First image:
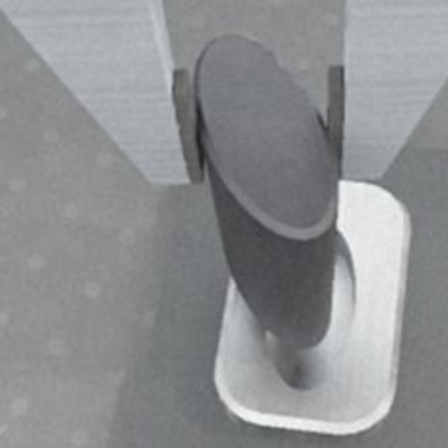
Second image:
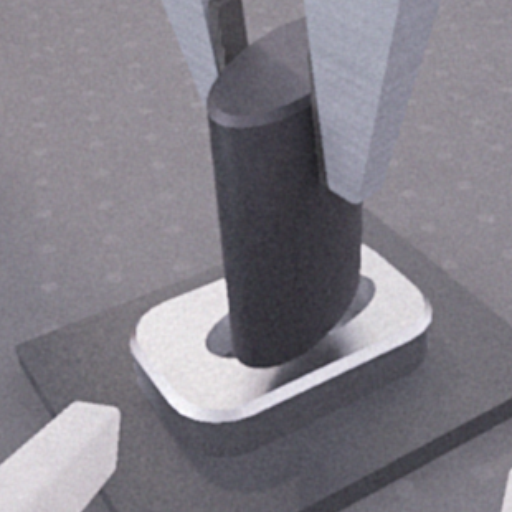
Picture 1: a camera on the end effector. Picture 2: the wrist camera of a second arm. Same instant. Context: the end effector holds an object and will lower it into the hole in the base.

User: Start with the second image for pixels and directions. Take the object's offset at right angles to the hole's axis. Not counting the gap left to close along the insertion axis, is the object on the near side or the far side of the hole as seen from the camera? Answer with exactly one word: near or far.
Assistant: near
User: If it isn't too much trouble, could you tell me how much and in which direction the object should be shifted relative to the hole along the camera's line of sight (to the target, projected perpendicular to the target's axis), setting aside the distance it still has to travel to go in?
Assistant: 8.8 mm away from the camera
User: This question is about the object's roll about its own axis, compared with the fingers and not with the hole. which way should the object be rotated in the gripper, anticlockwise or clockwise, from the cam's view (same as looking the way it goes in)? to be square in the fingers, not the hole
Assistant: clockwise
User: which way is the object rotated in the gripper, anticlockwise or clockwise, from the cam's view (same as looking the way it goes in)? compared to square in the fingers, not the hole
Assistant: anticlockwise
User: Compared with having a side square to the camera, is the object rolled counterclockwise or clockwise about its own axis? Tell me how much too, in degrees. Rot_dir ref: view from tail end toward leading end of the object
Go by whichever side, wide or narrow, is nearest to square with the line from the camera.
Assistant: Clockwise, 29°
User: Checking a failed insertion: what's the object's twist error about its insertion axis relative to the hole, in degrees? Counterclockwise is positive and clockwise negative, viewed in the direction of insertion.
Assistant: 30°
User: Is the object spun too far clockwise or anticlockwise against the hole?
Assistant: anticlockwise
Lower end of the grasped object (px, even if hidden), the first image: (275, 266)
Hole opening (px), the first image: (311, 302)
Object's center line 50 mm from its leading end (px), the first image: (264, 134)
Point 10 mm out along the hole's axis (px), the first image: (312, 283)
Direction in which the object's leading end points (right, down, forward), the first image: [0.03, 0.36, 0.93]
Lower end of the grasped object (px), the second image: (299, 306)
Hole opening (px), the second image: (293, 313)
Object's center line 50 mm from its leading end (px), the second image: (290, 70)
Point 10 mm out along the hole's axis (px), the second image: (291, 276)
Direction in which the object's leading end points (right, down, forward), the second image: [0.01, 0.71, 0.70]
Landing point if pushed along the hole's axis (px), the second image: (300, 341)
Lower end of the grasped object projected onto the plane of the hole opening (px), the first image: (276, 284)
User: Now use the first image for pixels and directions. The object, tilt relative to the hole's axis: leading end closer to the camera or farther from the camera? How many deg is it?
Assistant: 0°
